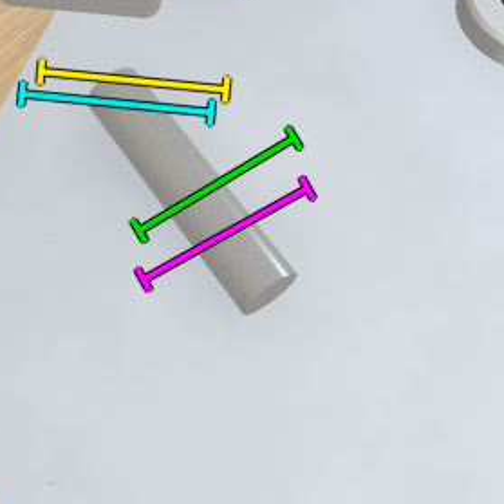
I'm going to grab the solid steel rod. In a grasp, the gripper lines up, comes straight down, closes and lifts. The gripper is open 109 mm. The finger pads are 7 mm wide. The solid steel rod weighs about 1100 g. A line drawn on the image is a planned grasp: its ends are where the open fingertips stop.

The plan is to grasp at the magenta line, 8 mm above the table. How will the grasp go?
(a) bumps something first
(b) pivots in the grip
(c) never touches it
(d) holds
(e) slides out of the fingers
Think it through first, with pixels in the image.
Open fingertips: (143, 279) and (307, 188)
Way in: clear.
The fingers overlap it by 27 mm from their tips.
Width at the pads: 34 mm
Once gripped, the pads press on it head-on.
Weight: about 1100 g
Center of mass: (185, 184), 33 mm horizontally from the middle of where it's gripped
That's more twist than the pads can resist.
Answer: b
